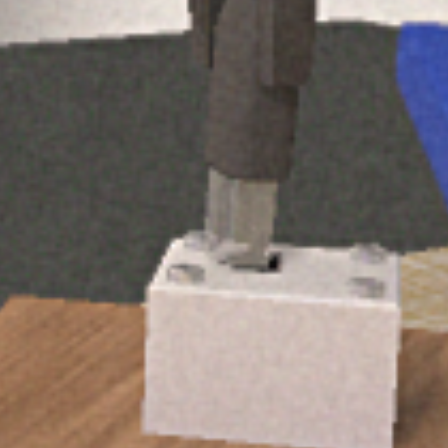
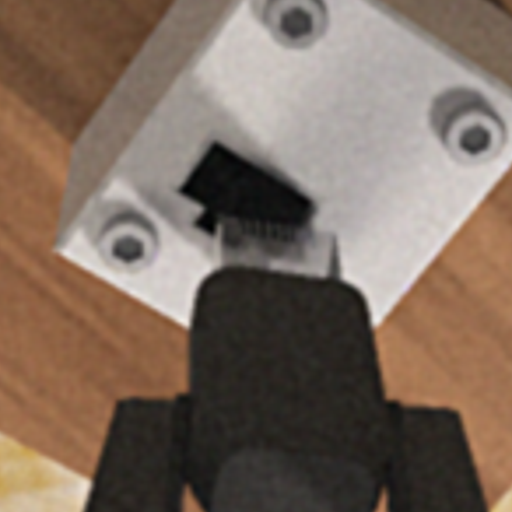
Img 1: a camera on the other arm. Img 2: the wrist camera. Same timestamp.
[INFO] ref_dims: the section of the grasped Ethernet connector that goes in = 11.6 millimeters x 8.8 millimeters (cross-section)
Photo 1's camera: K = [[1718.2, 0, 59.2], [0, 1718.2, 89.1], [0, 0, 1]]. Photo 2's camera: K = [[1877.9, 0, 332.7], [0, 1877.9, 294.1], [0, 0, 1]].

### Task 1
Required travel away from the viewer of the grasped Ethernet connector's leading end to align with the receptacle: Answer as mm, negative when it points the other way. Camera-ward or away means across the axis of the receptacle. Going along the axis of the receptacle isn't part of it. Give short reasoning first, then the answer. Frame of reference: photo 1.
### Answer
Photo 1: tip at (238, 257), receptacle at (258, 261)
Photo 2: tip at (271, 253), receptacle at (245, 195)
Let g be the gap along the axis, d the offset away from photo 1's camera, and s the offset to the right in photo 1
s ≈ -3.4 mm
In photo 1 it looks 0.4 mm out along the axis: 0.97 g + 0.26 d = 0.4
In photo 2 it looks 2.6 mm across the axis (right is positive): -0.87 d + 0.5 s = 2.6
Solving: g = 1.7 mm, d = -4.9 mm
Final answer: 4.9

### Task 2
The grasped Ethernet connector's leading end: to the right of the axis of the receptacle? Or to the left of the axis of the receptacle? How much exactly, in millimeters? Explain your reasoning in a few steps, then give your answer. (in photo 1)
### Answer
Tip at (238, 257), receptacle at (258, 261)
Gap along the axis ≈ 1.8 mm
Pushed straight in, it lands at (237, 267)
Its miss has a component of 20.2 px to the left
Scale that way ≈ 5.96 px/mm
Offset = 20.2 / 5.96 = 3.4 mm
Final answer: 3.4 mm left

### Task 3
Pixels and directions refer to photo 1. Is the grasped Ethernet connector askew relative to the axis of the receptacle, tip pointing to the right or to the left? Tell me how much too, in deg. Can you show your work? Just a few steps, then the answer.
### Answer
Tip at (238, 257)
20 mm back along its center line: (249, 140)
If it were straight, that would be at (243, 140)
The difference has a component of 6.0 px to the right
At about 6.08 px/mm, that's 6.0 / 6.08 = 1.0 mm
Its tail end leans asin(1.0 / 20) = 3° that way, so its tip points to the left
Final answer: 3° left

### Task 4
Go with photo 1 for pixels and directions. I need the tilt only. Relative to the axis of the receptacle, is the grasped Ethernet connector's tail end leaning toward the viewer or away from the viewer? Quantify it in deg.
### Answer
0°

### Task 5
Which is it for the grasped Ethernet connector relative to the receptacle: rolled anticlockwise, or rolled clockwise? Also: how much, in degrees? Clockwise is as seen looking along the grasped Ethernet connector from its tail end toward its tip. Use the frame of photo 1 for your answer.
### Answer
24° anticlockwise
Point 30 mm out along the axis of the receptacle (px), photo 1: (266, 87)
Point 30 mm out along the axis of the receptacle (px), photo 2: (245, 355)
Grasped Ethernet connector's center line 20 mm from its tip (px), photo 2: (280, 350)
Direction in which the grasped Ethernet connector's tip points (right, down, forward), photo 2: [-0.07, -0.46, 0.89]
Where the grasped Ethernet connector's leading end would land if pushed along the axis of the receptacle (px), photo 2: (271, 244)

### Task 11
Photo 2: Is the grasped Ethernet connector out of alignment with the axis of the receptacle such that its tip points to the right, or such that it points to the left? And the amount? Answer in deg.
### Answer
2° left

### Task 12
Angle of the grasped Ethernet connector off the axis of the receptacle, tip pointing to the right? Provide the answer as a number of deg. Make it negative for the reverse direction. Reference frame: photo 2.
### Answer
-2
